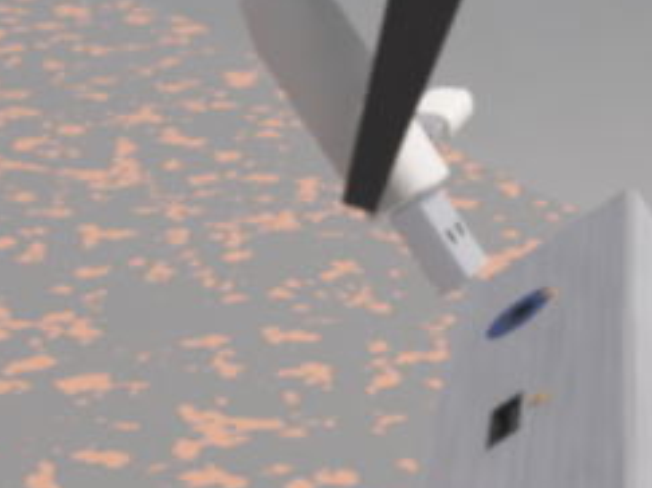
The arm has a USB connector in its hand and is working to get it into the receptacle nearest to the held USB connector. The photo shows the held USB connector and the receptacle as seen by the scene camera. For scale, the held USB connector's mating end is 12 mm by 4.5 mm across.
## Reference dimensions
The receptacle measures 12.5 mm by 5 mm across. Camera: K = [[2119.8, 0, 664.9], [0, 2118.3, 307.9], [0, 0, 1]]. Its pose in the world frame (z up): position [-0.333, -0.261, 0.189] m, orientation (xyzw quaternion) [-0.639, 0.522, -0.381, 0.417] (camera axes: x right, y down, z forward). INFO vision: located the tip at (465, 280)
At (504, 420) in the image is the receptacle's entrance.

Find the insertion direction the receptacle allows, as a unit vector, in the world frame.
[0.11, -0.59, -0.80]
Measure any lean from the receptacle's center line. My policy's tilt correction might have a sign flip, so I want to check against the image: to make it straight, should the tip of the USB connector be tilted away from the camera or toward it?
The tip should be tilted away from the camera.
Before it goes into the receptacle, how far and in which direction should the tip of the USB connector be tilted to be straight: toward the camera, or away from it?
10° away from the camera
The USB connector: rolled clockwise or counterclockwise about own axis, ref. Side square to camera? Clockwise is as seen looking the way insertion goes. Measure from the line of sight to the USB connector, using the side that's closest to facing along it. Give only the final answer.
Clockwise
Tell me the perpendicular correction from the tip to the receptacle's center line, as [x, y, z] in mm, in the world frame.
[-1.9, 5.2, -4.0]
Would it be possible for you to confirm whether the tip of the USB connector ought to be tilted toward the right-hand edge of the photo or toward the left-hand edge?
It ought to be tilted toward the right-hand edge.
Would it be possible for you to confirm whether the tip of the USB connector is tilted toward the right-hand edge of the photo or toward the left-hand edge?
It is tilted toward the left-hand edge.
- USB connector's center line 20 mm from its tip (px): (375, 144)
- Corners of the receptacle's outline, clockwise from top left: (491, 410), (523, 390), (518, 431), (485, 451)
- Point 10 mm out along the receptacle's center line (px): (458, 360)
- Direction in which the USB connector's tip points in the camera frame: [0.54, 0.83, 0.13]
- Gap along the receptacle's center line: 18 mm
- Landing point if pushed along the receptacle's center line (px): (548, 390)
